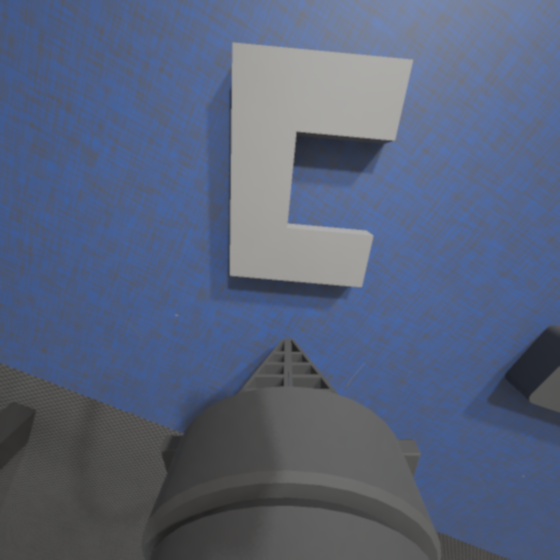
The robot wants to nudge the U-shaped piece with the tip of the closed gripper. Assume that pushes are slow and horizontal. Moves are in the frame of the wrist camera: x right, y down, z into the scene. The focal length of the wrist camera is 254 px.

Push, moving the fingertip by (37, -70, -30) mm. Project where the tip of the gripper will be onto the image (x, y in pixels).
(360, 223)

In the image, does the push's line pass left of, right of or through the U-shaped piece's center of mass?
Right of it

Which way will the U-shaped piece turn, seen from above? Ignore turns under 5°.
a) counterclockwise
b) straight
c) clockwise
a
